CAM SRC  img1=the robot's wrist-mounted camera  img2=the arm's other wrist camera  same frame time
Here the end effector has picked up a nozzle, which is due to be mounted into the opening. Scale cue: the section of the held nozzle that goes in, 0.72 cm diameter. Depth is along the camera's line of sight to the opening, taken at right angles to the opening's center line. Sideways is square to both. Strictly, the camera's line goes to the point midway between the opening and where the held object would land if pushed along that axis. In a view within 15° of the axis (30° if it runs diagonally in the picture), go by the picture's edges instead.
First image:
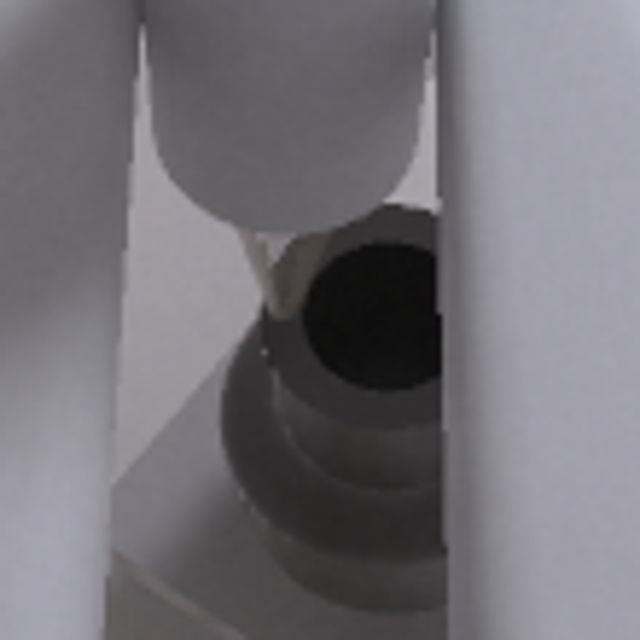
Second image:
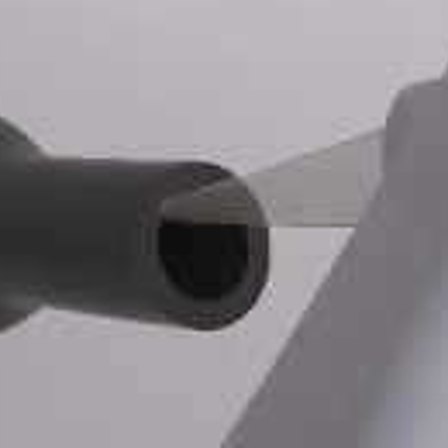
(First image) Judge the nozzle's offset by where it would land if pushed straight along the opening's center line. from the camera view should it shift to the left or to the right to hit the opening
to the right
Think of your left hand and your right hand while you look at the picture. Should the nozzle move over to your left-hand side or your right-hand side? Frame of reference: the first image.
It should move over to the right-hand side.
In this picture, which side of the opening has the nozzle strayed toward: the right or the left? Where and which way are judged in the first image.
It has strayed toward the left.
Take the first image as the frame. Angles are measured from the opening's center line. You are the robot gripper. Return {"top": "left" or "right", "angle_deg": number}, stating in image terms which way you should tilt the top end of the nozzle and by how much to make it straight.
{"top": "left", "angle_deg": 2.5}
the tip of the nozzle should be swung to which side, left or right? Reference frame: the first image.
right
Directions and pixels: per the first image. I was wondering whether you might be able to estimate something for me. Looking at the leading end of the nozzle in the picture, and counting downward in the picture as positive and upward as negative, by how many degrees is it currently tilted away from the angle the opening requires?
+9.7°
